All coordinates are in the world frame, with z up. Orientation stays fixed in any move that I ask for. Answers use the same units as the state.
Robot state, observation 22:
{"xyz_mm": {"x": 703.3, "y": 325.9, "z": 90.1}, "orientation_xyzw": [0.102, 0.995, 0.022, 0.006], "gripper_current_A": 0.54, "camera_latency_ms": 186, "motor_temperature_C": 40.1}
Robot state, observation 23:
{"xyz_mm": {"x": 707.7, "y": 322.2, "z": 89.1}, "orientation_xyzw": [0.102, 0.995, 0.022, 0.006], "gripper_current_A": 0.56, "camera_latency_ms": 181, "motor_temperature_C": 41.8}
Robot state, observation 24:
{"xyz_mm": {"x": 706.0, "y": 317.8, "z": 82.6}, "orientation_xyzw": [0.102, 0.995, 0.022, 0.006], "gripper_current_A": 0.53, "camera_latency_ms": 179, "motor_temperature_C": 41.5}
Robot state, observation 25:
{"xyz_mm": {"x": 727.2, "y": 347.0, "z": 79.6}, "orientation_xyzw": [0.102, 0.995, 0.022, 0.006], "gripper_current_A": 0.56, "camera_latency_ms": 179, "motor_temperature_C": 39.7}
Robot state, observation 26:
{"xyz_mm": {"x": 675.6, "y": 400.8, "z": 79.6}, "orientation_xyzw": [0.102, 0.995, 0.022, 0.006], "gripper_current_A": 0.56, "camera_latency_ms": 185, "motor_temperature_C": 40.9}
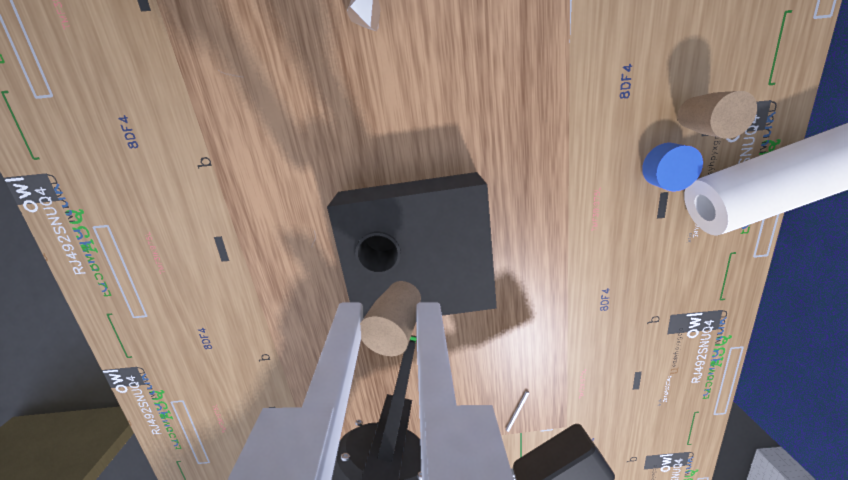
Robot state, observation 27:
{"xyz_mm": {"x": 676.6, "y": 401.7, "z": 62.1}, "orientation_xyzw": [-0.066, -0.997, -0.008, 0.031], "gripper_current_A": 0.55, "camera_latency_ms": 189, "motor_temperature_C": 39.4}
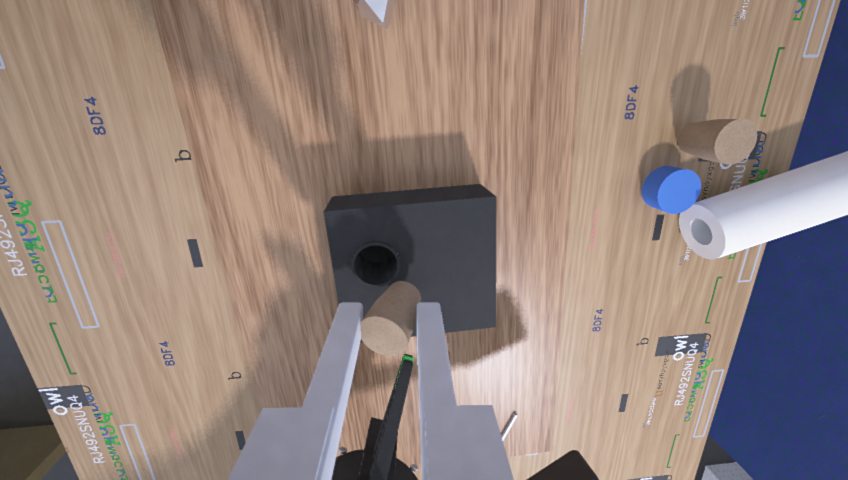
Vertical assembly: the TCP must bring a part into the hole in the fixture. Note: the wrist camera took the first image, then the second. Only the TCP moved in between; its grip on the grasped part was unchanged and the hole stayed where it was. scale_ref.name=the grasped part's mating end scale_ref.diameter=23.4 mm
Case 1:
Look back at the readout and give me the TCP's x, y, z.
{"x": 676.6, "y": 401.7, "z": 62.1}

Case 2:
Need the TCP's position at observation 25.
{"x": 727.2, "y": 347.0, "z": 79.6}

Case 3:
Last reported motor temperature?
39.4 C
